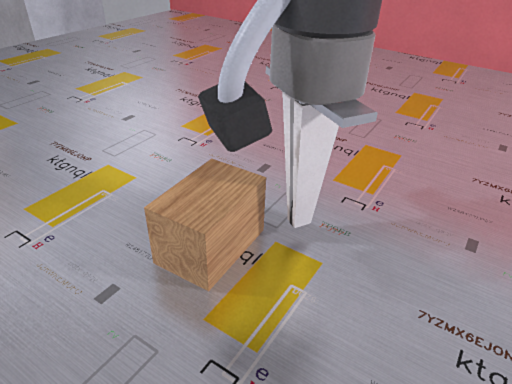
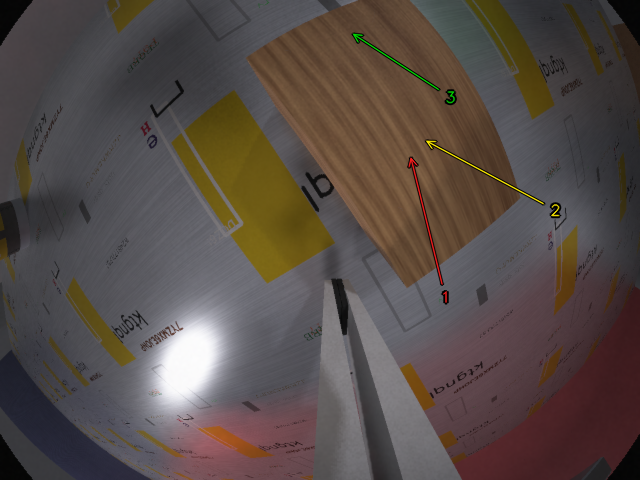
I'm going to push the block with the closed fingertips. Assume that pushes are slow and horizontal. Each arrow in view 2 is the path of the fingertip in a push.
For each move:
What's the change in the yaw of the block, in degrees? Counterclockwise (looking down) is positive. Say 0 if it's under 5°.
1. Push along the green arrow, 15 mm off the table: 15
